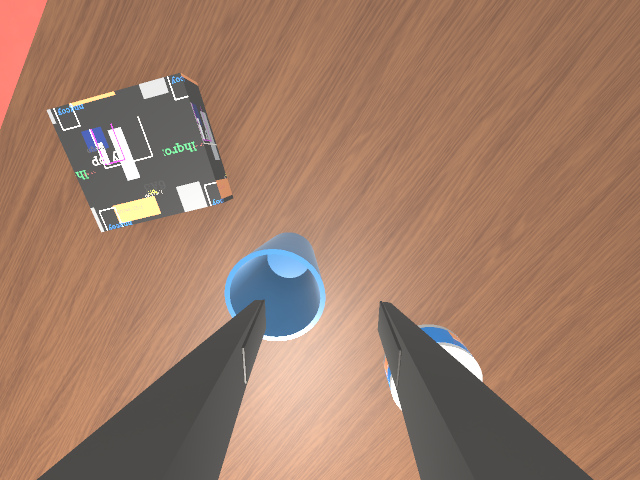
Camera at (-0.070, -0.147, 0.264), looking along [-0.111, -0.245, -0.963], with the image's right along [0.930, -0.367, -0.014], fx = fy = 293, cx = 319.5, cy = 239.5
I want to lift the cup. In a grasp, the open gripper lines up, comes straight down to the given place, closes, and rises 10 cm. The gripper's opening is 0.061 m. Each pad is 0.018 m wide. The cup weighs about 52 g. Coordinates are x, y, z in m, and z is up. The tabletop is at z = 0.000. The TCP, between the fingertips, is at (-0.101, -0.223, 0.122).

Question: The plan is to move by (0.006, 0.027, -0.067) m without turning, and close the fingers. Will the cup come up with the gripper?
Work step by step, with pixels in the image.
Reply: Open fingertips: (275, 233) and (358, 234)
Their height above the table: 0.055 m
Way in: a finger hits the cup at (267, 254).
Answer: No.
